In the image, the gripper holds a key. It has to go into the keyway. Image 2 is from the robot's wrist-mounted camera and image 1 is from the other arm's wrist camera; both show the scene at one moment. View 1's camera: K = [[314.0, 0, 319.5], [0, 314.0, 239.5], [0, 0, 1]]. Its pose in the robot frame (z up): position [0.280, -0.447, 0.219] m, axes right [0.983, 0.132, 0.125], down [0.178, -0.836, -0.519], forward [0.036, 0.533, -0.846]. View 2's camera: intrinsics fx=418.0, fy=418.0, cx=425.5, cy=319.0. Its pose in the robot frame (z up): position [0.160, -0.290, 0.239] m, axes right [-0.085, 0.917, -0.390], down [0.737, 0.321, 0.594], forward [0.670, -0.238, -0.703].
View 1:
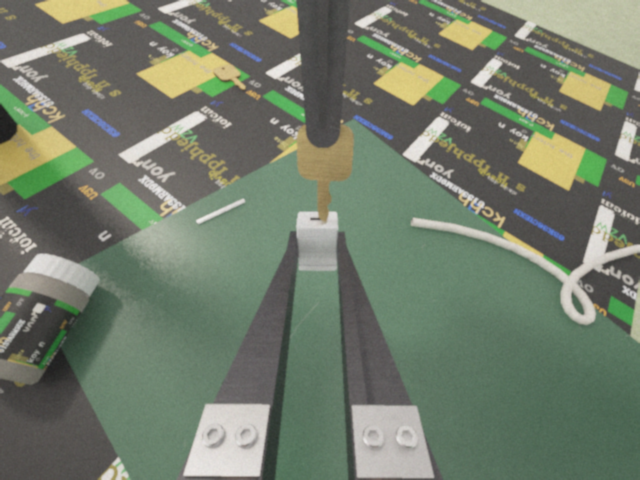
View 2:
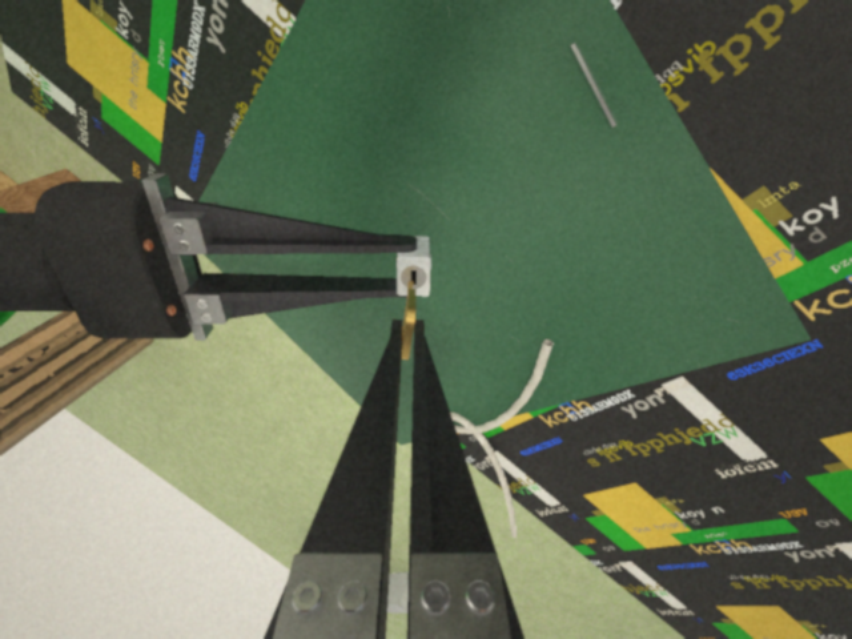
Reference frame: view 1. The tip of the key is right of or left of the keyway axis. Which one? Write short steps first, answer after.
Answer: Tip at (324, 220), keyway at (317, 219)
Gap along the axis ≈ 0.2 mm
Pushed straight in, it lands at (324, 220)
Its miss has a component of 7.3 px right
Scale that way ≈ 1.93 px/mm
Offset = 7.3 / 1.93 = 3.8 mm
Answer: right

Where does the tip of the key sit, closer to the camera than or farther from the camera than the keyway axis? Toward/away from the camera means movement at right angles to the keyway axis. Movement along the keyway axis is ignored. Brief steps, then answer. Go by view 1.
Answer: View 1: tip at (324, 220), keyway at (317, 219)
View 2: tip at (410, 284), keyway at (413, 277)
Let g be the gap along the axis, d the offset away from view 1's camera, and s the offset to the right in view 1
s ≈ 3.8 mm
In view 1 it looks -0.8 mm out along the axis: 0.86 g + 0.51 d - 0.01 s = -0.8
In view 2 it looks -1.6 mm across the axis (right is positive): 1.0 d + 0.03 s = -1.6
Solving: g = 0.1 mm, d = -1.7 mm
Answer: closer

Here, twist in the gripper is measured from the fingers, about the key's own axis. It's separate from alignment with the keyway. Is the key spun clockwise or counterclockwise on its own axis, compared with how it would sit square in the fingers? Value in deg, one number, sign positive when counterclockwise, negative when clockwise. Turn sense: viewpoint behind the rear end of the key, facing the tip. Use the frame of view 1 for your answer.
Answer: -7
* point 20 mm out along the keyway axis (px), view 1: (317, 183)
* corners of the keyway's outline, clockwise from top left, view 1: (310, 217), (324, 217), (324, 220), (310, 220)
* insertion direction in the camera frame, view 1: [0.01, 0.82, 0.57]
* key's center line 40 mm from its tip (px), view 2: (408, 329)
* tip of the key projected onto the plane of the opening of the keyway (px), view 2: (410, 284)
